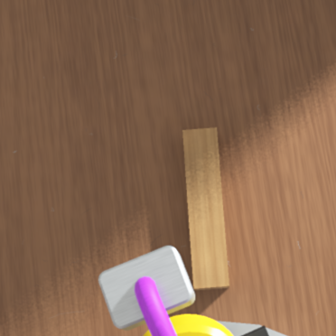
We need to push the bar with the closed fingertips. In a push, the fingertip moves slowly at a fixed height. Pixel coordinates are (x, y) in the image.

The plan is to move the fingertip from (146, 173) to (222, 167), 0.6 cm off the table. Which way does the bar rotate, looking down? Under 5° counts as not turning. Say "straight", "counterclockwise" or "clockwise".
clockwise
